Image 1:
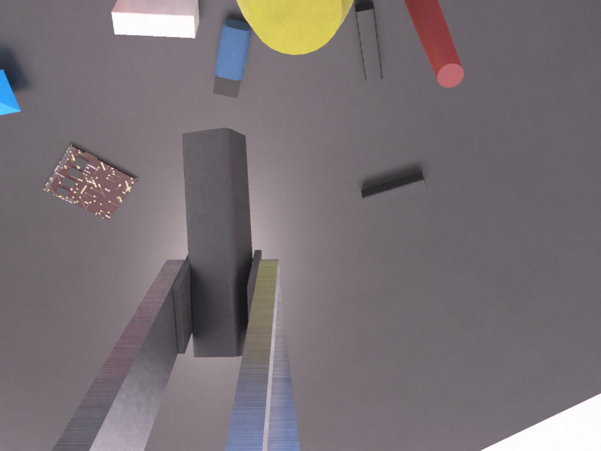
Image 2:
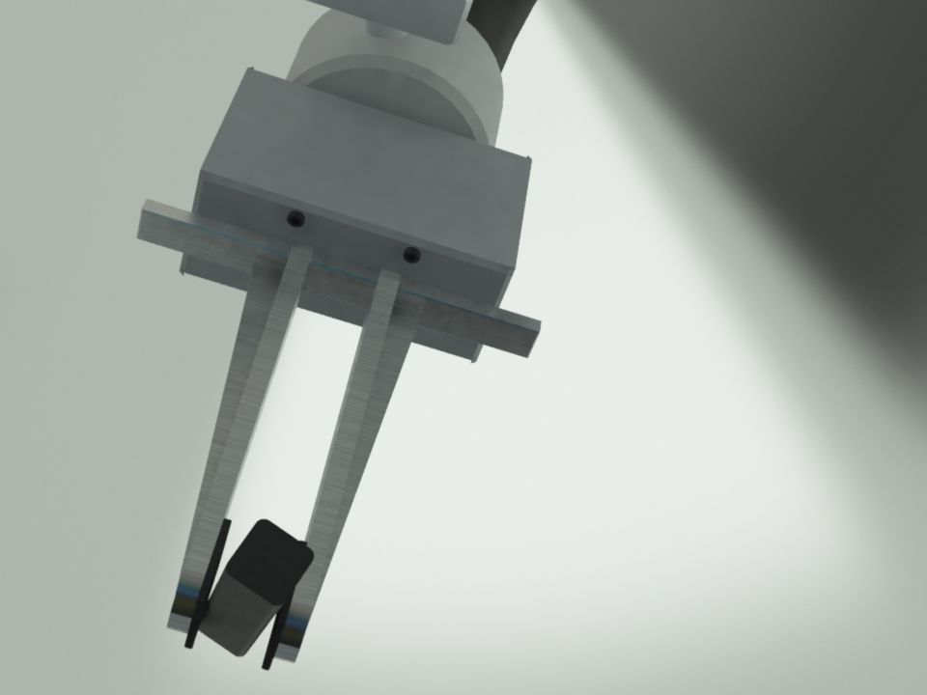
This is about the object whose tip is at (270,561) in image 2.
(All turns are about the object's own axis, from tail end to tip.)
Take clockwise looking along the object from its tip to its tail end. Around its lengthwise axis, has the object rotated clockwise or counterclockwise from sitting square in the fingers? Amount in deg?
18 degrees clockwise

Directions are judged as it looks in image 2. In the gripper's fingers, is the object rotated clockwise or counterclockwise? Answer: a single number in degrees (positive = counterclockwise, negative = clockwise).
-18
